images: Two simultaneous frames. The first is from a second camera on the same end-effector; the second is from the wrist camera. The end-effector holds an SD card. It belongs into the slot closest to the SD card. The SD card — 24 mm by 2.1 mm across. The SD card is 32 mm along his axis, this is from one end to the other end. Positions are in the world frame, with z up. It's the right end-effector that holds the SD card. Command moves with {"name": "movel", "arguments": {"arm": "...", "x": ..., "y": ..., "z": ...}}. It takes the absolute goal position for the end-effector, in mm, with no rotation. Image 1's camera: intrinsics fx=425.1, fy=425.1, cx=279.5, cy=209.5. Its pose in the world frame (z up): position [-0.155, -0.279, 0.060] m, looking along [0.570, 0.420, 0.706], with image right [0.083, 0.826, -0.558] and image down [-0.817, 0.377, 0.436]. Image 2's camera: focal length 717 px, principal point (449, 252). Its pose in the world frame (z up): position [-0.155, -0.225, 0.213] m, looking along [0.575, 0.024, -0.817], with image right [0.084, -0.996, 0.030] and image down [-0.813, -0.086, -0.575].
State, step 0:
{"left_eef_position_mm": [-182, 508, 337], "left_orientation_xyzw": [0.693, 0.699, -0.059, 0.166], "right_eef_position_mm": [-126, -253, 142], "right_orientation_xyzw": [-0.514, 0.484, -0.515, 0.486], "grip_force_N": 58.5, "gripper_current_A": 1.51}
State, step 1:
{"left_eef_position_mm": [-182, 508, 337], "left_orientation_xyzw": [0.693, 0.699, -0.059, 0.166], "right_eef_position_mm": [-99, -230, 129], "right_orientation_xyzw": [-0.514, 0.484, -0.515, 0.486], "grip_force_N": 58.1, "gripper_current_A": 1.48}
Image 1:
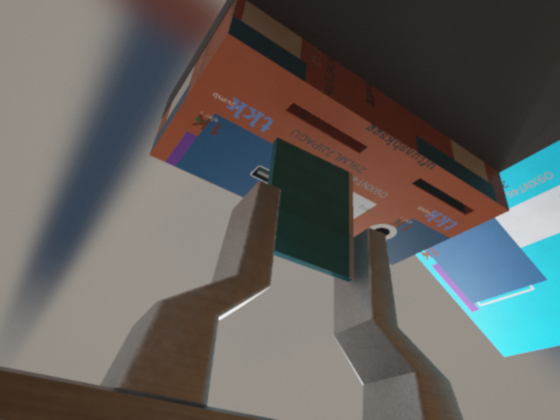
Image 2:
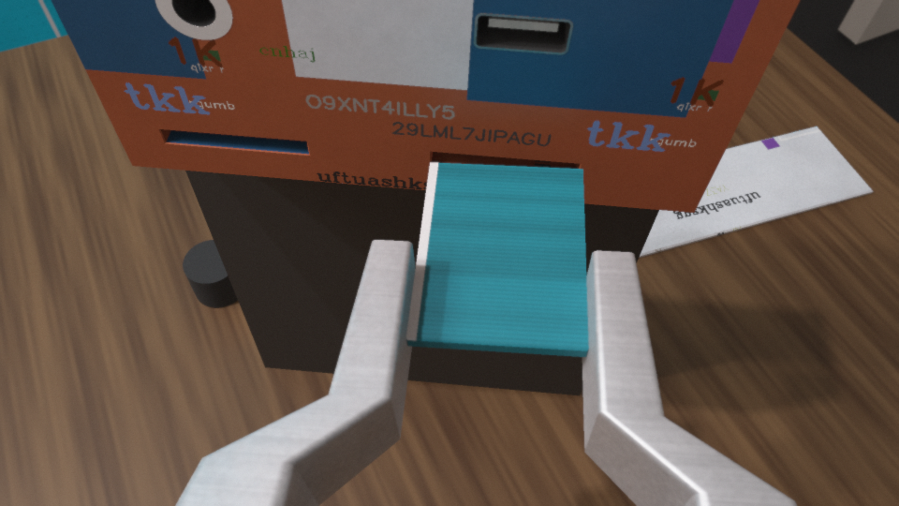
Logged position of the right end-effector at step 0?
[-126, -253, 142]
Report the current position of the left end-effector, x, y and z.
[-182, 508, 337]
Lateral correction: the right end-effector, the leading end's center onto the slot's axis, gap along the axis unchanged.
{"name": "movel", "arguments": {"arm": "right", "x": -99, "y": -230, "z": 123}}
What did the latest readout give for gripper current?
1.48 A
